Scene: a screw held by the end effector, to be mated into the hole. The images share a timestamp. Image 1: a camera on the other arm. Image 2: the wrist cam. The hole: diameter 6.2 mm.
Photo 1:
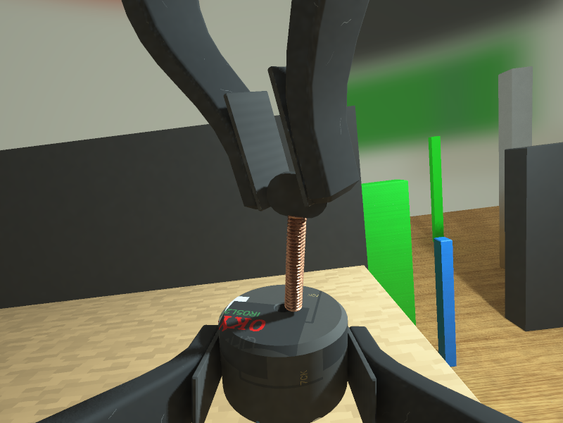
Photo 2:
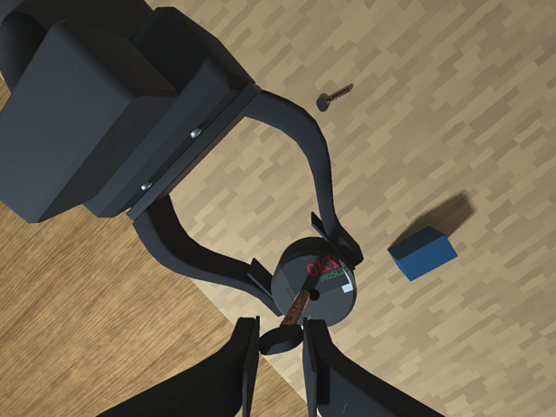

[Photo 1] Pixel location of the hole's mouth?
(283, 307)
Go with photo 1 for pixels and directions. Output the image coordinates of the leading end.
(293, 306)
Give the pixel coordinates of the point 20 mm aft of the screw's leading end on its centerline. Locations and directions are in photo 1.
(295, 253)
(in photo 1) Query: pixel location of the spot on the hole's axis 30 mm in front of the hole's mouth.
(280, 223)
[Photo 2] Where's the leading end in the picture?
(304, 295)
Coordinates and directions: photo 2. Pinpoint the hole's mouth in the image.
(313, 294)
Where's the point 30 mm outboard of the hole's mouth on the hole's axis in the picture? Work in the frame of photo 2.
(310, 332)
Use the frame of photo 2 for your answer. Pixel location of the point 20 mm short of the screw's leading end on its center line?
(293, 314)
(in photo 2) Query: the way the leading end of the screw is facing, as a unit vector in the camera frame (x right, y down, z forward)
[0.31, -0.13, 0.94]
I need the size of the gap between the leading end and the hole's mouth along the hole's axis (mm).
1.9
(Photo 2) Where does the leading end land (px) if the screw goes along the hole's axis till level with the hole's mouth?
(304, 293)
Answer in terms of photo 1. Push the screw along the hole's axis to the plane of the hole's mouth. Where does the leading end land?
(293, 311)
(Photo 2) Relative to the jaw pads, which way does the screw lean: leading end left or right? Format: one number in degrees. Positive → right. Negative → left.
17
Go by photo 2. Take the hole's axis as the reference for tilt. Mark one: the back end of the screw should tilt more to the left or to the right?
right
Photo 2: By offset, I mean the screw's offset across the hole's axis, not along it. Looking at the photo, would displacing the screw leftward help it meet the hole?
No
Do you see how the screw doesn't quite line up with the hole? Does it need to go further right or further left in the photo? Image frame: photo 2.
It needs to go further right.
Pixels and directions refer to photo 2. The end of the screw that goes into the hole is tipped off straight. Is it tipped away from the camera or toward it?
away
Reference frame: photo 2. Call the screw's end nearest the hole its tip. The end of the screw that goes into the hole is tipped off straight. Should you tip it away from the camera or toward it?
toward
